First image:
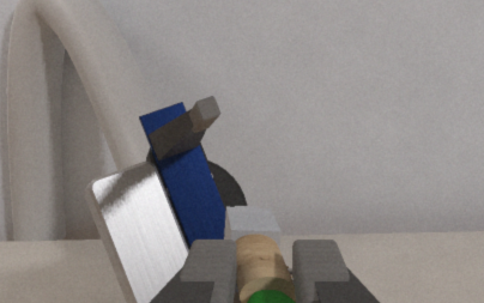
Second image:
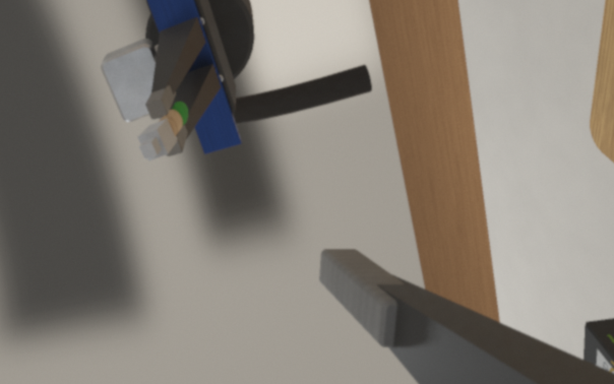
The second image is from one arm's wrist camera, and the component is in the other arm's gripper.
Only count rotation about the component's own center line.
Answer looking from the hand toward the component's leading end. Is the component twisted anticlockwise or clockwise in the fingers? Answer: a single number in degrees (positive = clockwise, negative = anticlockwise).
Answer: 5

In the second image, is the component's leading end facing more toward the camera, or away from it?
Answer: Toward

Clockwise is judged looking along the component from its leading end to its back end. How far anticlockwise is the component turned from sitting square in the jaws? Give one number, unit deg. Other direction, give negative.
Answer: 5
